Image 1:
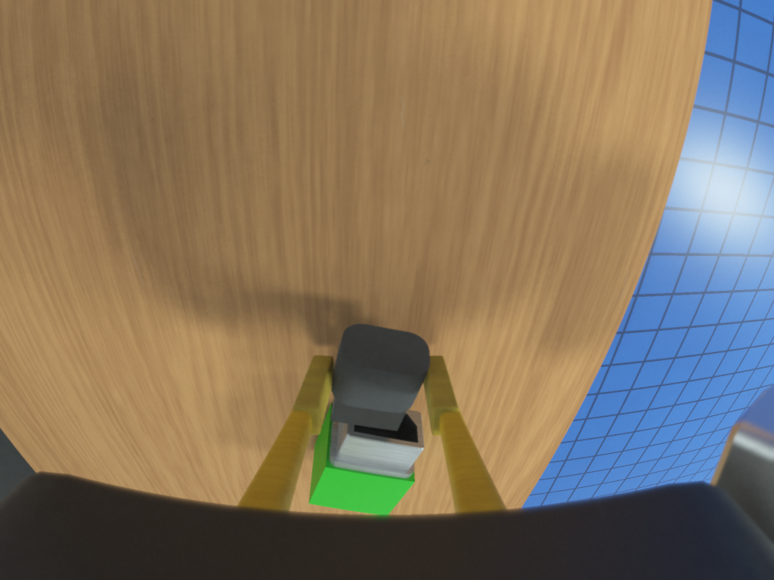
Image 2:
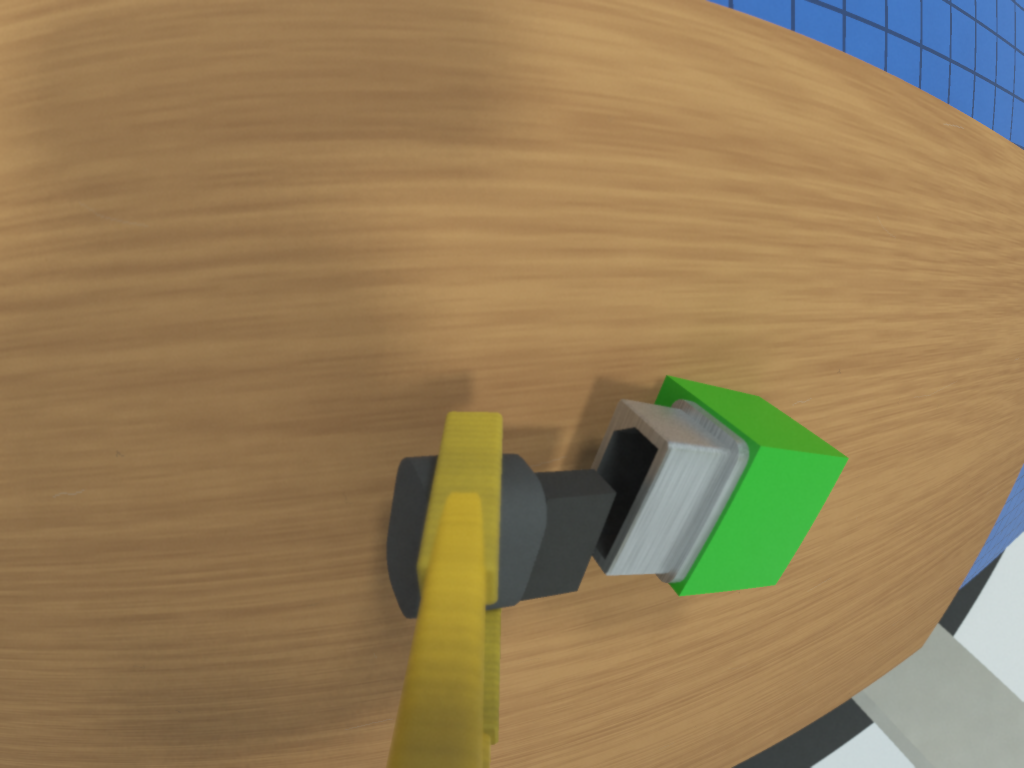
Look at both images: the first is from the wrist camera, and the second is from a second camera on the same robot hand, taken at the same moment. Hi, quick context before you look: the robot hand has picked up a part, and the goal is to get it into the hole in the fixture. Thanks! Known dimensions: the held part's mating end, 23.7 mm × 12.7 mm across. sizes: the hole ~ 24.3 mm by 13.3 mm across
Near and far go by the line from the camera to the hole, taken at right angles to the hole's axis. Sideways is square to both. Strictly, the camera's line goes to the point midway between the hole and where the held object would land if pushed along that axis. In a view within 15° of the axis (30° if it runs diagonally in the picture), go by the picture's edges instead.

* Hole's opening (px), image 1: (386, 423)
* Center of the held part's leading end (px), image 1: (364, 411)
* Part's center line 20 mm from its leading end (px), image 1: (376, 377)
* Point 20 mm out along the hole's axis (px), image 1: (405, 388)
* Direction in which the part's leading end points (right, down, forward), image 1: [-0.23, 0.76, 0.61]
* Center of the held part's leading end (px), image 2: (580, 524)
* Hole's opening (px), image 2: (613, 487)
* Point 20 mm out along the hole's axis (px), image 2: (518, 479)
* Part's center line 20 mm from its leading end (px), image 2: (484, 534)
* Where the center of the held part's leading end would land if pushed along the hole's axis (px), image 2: (593, 524)
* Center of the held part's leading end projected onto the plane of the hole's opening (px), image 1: (362, 417)
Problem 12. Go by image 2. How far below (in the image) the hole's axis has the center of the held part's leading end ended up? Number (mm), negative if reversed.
7.3
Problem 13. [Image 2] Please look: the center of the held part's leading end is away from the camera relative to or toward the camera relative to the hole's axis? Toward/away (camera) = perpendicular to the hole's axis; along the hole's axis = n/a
Away
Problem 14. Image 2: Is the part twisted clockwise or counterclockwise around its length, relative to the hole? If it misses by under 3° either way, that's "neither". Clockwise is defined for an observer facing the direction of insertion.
neither
